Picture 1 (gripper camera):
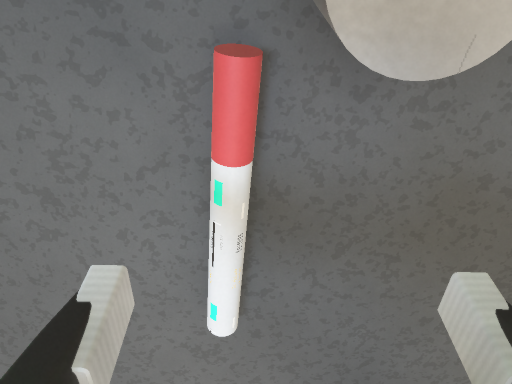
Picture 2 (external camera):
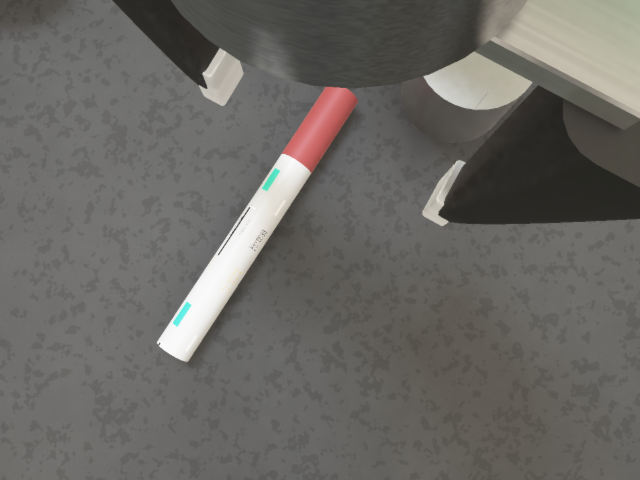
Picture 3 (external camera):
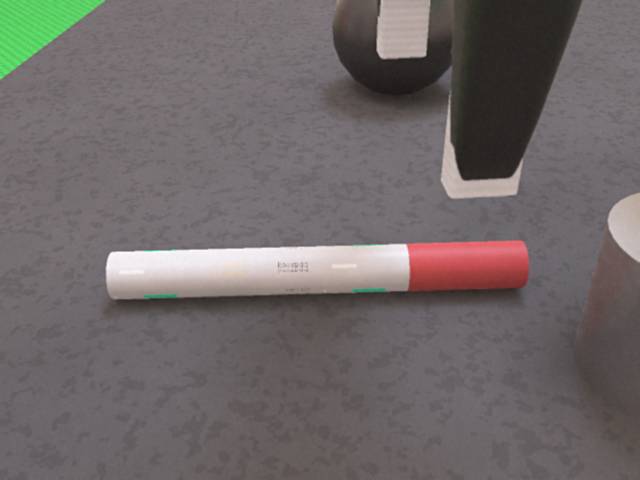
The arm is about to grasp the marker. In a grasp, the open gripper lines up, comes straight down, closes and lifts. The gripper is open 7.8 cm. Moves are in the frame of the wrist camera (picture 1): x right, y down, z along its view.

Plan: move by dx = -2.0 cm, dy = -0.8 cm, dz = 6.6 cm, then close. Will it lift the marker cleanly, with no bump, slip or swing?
No.
